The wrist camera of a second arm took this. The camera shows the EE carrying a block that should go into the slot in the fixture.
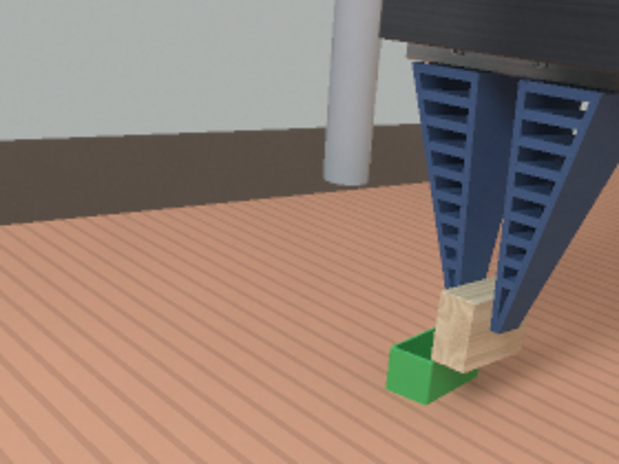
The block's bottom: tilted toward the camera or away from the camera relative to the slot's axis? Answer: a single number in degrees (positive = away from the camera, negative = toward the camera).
0
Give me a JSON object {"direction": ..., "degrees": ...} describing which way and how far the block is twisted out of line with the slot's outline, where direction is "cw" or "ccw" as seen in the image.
{"direction": "cw", "degrees": 8}
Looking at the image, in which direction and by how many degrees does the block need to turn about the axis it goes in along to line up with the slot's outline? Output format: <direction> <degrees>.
counterclockwise 8
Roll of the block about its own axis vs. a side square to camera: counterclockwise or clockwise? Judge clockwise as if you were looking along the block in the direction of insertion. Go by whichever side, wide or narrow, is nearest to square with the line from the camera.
Clockwise
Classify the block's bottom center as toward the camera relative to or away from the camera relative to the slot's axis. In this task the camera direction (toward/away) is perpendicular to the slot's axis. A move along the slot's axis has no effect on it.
Toward
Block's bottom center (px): x=476, y=356
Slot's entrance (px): x=438, y=341
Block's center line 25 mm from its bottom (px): x=487, y=298
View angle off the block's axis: 68°
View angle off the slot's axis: 68°
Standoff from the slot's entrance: 1.3 mm
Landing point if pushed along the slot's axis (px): x=476, y=359
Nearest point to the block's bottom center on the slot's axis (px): x=439, y=338
